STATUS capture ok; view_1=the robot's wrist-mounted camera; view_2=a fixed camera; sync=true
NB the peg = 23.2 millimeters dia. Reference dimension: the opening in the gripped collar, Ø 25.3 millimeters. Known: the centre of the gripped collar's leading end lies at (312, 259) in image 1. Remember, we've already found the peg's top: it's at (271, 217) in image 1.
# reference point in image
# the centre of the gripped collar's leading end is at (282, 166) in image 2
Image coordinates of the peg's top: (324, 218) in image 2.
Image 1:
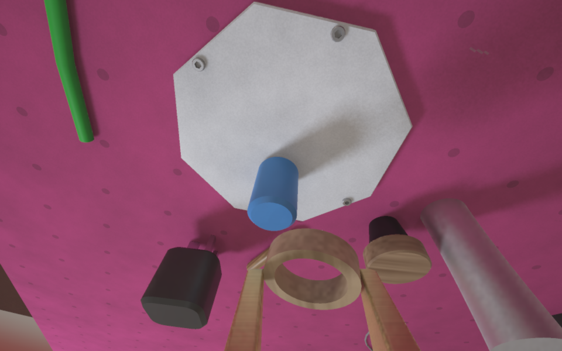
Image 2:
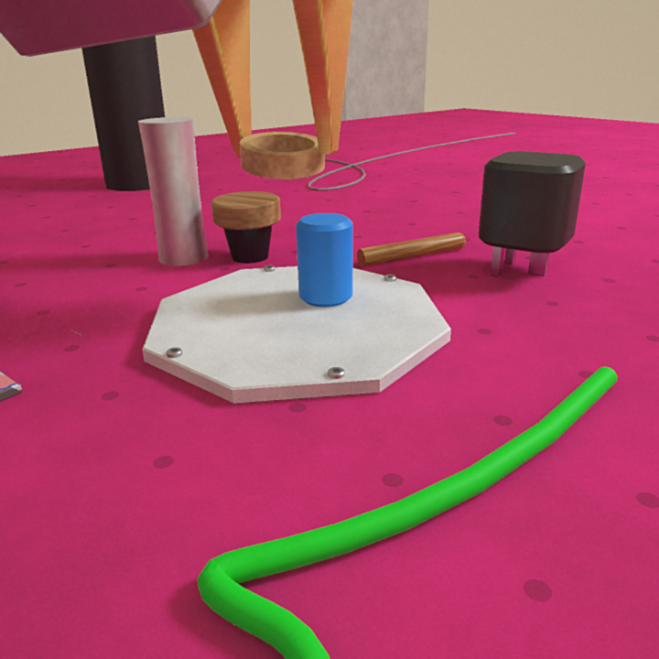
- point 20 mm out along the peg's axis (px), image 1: (265, 257)
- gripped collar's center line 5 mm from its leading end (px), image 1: (311, 271)
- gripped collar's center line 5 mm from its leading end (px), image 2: (282, 153)
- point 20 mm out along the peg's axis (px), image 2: (322, 168)
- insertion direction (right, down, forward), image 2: [0.02, 0.91, 0.42]
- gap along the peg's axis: 20 mm
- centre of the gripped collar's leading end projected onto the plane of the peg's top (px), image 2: (285, 214)
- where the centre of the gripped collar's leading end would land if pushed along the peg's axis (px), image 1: (311, 219)
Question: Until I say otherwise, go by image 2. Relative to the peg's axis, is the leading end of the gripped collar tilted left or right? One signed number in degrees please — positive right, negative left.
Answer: -3
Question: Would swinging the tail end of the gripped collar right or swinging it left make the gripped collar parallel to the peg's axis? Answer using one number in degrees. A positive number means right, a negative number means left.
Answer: -3
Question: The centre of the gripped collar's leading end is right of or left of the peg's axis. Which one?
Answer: left
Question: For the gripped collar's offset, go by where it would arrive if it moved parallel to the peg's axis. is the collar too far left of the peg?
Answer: yes
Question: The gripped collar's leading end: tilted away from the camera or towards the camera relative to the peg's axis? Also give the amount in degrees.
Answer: 7° away
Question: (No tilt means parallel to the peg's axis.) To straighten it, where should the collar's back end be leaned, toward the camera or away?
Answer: It should be leaned away from the camera.
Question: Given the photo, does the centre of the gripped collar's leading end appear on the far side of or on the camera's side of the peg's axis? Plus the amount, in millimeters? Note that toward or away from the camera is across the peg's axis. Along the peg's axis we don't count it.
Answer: 9 mm to the far side
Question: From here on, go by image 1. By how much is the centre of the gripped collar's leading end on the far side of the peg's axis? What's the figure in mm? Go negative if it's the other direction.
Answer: -1
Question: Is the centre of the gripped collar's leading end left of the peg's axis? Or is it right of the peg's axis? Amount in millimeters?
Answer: 18 mm right
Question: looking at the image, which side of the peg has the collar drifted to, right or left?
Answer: right
